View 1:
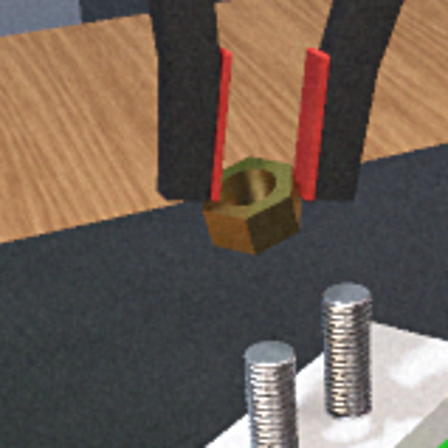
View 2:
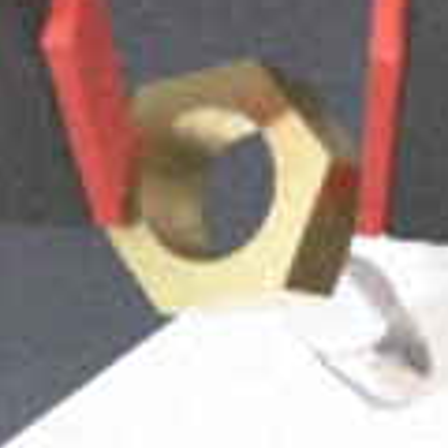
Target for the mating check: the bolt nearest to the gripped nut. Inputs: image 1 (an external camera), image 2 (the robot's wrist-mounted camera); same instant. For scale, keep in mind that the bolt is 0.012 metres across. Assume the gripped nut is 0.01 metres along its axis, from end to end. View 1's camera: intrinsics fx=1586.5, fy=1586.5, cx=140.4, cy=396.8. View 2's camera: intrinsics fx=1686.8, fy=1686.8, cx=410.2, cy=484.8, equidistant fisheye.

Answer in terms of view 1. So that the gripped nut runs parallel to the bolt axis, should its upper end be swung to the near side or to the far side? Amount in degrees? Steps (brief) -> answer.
Lower end at (257, 223)
10 mm back along its center line: (247, 187)
If it were straight, that would be at (255, 181)
The difference has a component of 4.2 px to the near side
At about 1.84 px/mm, that's 4.2 / 1.84 = 2.3 mm
Its upper end leans asin(2.3 / 10) = 13° that way, so its lower end points to the far side
Answer: 13° to the far side

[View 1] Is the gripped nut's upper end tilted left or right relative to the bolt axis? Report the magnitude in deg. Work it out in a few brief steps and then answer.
Lower end at (257, 223)
10 mm back along its center line: (247, 187)
If it were straight, that would be at (255, 181)
The difference has a component of 8.6 px left
At about 4.65 px/mm, that's 8.6 / 4.65 = 1.8 mm
Its upper end leans asin(1.8 / 10) = 10° that way, so its lower end points right
Answer: 10° left
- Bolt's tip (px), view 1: (269, 352)
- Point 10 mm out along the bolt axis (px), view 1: (268, 313)
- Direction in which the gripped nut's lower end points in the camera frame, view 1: [0.27, 0.70, 0.66]
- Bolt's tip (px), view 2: (338, 303)
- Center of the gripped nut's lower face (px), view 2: (263, 201)
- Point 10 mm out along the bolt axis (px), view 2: (321, 279)
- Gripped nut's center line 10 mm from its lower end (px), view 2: (208, 185)
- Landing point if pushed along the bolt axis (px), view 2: (330, 290)
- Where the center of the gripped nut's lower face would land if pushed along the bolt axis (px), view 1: (263, 350)

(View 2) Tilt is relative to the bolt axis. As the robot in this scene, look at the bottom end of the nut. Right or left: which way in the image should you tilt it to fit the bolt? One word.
left
